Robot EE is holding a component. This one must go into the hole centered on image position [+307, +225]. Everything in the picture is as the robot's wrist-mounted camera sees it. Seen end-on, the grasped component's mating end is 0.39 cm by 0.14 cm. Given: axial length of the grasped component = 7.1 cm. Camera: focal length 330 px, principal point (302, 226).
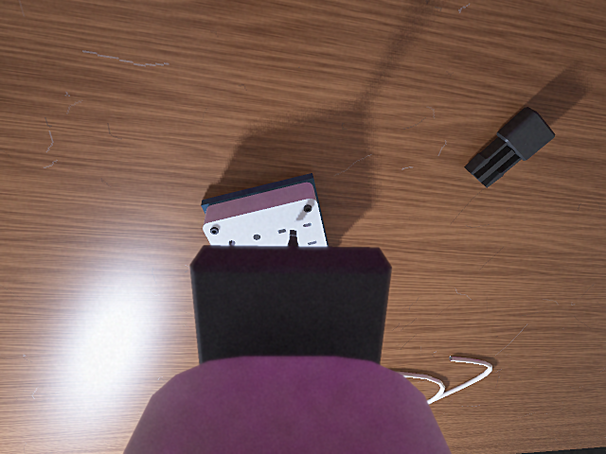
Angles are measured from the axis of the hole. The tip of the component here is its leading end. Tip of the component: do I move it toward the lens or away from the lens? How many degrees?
Toward the lens, 20°

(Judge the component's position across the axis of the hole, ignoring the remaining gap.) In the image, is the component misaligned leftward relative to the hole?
Yes

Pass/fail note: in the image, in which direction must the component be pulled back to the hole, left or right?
Right
